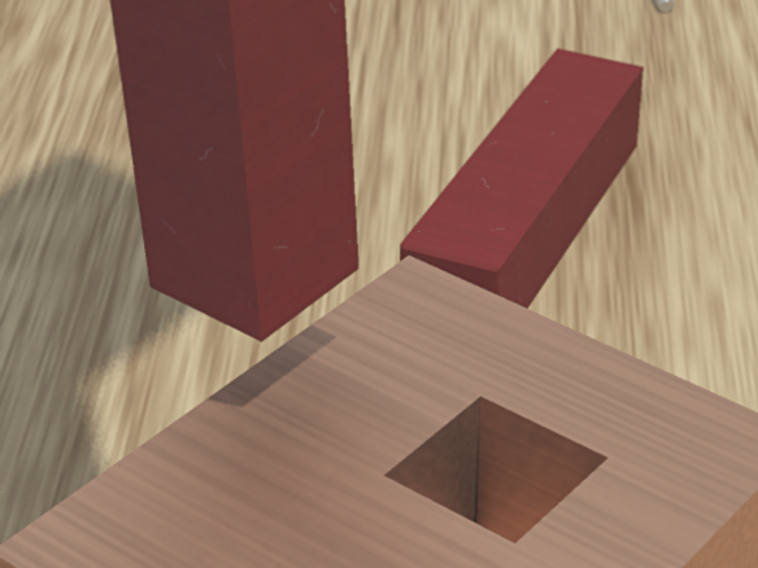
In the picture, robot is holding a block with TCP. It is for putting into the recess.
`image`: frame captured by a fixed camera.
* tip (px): (255,280)
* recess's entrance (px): (497,466)
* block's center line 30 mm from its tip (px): (233,52)
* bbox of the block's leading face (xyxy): [150, 220, 359, 344]
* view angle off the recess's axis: 49°
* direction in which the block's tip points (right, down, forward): [-0.01, 0.76, 0.64]
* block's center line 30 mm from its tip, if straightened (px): (241,48)
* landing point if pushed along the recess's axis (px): (259,352)

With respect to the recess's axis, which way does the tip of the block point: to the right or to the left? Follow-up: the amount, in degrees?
right, 1°

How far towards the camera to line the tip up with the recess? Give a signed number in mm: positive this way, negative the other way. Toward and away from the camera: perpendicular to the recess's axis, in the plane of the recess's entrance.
21.6

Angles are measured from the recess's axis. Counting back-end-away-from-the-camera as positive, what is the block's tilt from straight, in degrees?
-2 degrees

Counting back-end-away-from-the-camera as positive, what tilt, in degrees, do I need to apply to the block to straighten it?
2 degrees
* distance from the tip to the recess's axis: 34.5 mm
